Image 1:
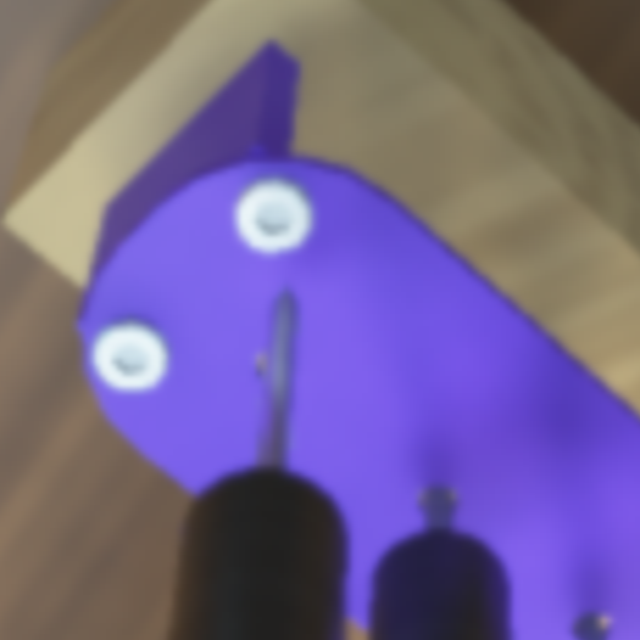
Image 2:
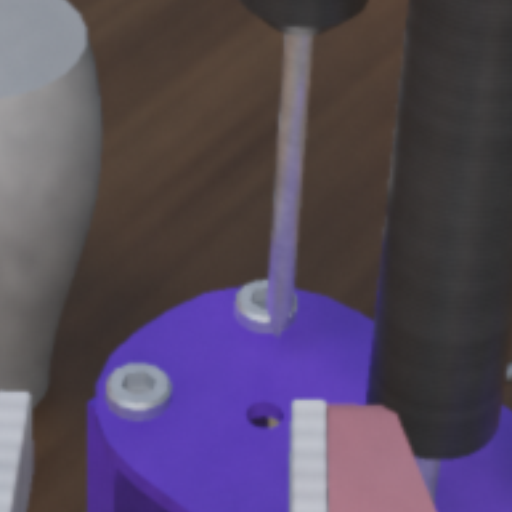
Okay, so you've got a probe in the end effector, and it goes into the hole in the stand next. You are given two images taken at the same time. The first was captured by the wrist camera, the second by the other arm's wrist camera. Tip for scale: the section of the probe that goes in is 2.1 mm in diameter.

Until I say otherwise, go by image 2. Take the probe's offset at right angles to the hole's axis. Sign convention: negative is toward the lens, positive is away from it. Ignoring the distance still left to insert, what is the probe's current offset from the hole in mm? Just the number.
7.0

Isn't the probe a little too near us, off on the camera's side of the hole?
No

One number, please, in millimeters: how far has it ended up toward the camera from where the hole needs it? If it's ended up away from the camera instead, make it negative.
-7.0 mm
